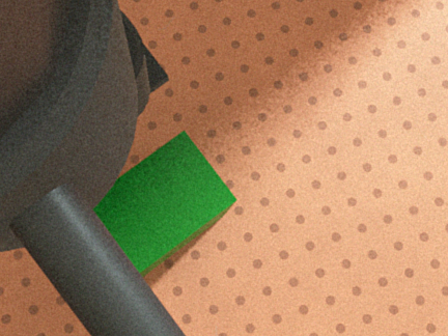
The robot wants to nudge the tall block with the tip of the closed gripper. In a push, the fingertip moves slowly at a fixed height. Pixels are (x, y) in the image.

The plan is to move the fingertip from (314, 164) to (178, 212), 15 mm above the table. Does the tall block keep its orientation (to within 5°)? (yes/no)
yes
